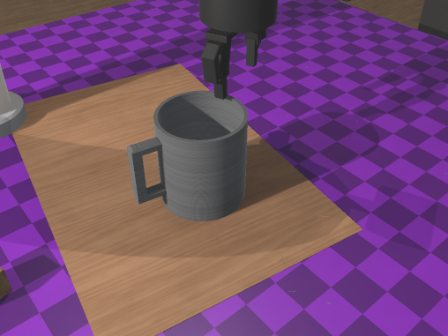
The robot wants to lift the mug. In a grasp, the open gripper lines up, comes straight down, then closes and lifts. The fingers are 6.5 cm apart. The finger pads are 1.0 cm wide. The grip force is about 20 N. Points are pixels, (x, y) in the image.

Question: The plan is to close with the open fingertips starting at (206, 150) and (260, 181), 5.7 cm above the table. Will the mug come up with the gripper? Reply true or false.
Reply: true
